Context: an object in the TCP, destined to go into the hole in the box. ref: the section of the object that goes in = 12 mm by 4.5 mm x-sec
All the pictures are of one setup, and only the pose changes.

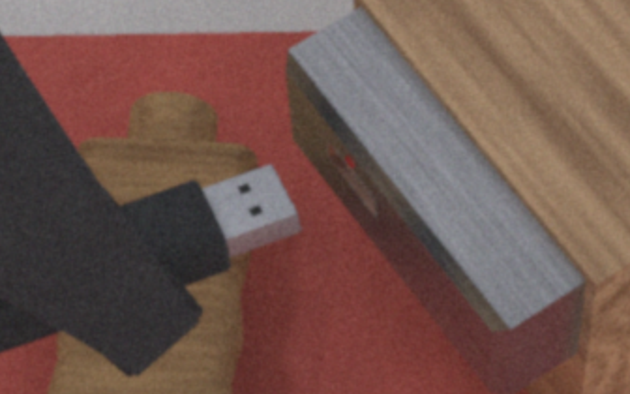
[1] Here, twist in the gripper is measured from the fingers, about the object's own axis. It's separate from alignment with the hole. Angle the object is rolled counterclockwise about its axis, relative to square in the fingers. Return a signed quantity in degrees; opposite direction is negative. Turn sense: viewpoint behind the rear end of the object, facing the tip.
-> 4
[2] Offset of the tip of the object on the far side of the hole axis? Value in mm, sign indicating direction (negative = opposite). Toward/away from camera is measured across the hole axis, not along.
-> 1.0
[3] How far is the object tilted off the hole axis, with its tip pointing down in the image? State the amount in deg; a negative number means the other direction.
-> 11
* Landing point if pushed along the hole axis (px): [341, 164]

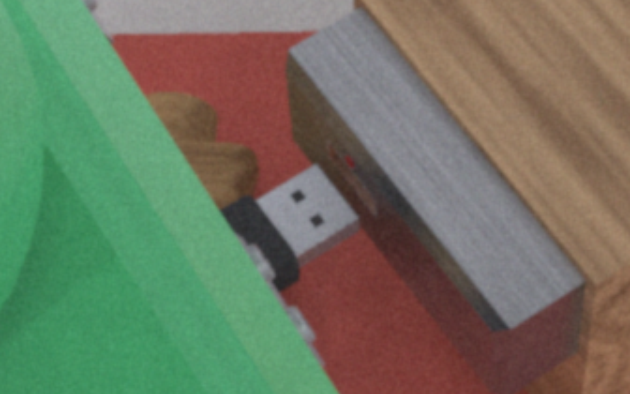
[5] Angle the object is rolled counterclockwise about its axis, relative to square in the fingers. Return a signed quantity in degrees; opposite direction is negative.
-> 18
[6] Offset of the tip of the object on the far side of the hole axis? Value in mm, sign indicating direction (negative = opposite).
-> 2.3
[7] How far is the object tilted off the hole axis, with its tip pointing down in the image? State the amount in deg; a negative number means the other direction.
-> 0
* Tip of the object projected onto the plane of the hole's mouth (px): [353, 187]

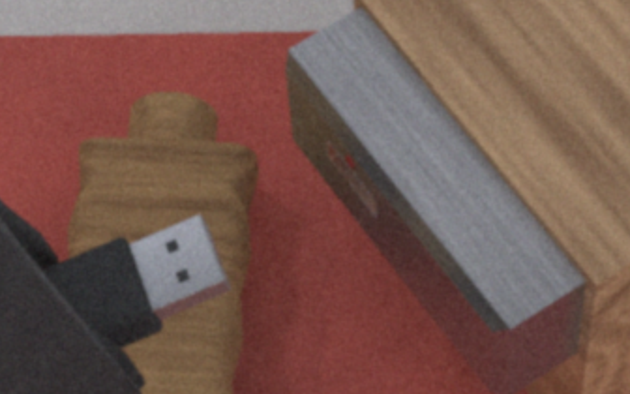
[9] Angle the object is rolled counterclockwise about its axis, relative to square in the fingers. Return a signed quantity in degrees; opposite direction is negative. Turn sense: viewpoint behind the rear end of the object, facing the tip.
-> 2
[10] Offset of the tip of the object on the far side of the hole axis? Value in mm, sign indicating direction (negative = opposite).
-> -2.8
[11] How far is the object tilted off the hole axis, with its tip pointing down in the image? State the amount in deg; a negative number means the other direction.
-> 8
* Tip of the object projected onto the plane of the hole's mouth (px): [351, 169]

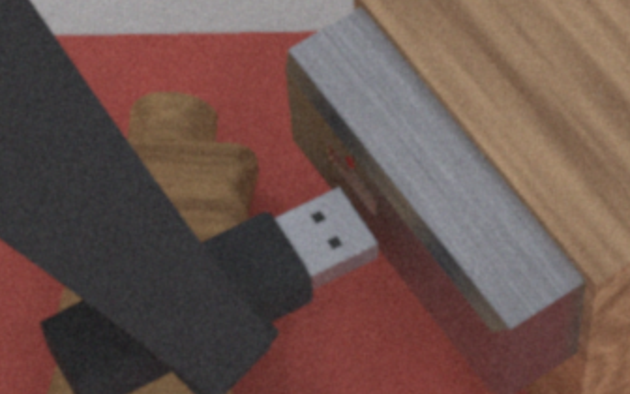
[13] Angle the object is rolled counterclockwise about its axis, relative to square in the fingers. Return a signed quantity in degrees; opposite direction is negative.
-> -30
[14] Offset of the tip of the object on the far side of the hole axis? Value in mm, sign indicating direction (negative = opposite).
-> -3.7
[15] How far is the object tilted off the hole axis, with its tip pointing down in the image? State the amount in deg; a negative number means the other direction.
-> 5
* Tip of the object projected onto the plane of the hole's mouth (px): [378, 210]

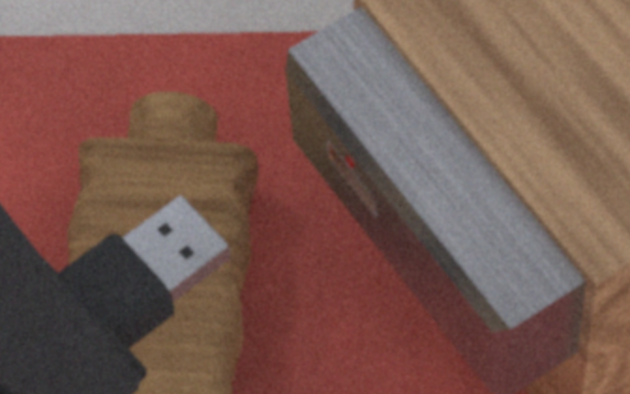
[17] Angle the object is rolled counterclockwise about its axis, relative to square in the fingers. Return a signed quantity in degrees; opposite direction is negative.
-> -27
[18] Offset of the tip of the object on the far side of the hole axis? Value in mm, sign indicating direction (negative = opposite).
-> 2.7
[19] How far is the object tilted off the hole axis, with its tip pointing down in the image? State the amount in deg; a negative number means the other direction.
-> -5
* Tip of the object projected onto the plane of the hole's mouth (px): [330, 151]
